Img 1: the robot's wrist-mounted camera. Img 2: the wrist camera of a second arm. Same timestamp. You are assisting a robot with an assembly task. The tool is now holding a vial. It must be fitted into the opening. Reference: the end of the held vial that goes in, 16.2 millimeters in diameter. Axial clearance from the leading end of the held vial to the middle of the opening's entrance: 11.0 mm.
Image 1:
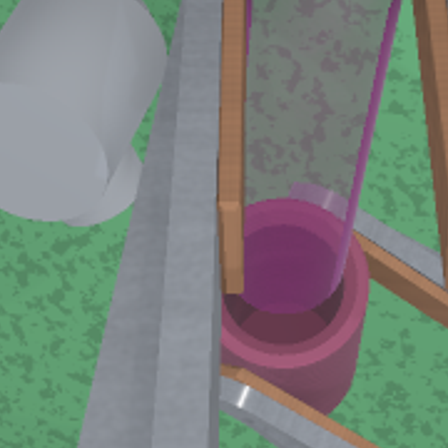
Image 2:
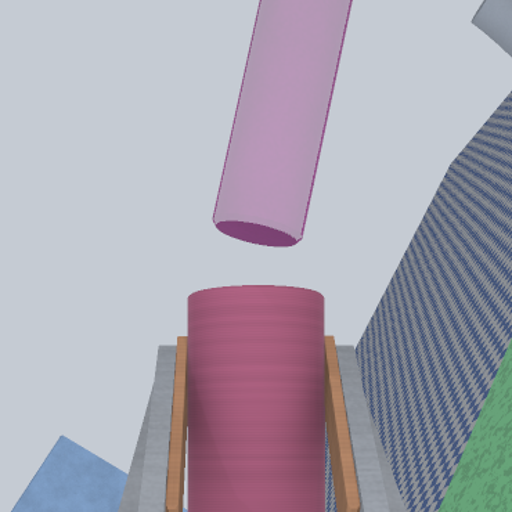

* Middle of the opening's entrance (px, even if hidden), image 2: (255, 296)
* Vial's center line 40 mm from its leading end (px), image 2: (302, 16)
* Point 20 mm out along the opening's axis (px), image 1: (282, 243)
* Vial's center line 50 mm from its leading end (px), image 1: (312, 58)
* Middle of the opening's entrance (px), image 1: (282, 280)
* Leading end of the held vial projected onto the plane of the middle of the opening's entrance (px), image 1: (283, 280)
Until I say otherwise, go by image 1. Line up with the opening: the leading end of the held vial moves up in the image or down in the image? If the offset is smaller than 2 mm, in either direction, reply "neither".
neither
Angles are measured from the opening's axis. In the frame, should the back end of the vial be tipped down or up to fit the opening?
down
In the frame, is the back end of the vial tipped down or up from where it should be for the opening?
up
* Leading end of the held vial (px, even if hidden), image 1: (282, 260)
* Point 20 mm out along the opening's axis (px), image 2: (255, 183)
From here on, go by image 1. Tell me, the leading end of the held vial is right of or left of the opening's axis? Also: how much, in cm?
0.0 cm
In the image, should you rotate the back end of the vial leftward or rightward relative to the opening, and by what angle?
Leftward, 4°
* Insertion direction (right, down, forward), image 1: [0.02, 0.36, 0.93]
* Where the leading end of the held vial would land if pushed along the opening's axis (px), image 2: (256, 296)
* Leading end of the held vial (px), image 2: (256, 234)
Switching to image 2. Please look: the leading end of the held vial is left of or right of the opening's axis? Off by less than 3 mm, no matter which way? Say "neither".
neither
